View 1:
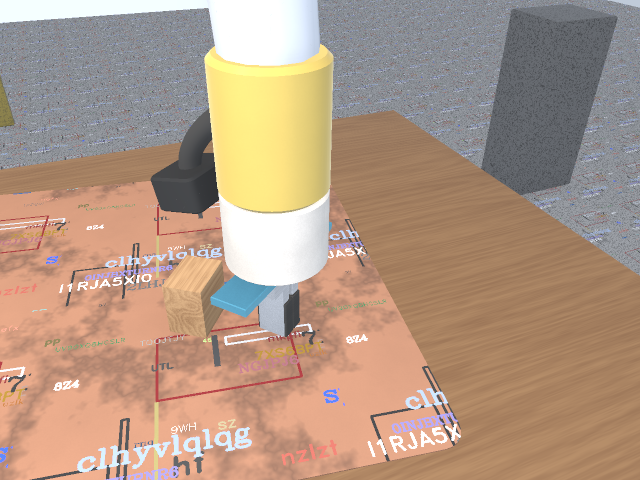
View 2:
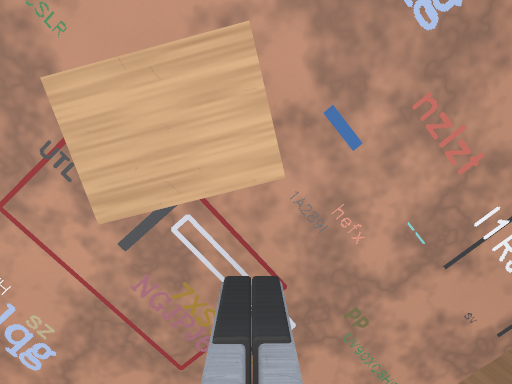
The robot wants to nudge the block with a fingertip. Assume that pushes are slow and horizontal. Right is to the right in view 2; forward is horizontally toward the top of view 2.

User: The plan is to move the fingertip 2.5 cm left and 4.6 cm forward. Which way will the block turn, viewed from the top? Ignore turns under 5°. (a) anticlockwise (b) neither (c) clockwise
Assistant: c

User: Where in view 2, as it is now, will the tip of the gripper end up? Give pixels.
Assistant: [168, 171]

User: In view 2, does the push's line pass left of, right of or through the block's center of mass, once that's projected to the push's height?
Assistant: Left of it
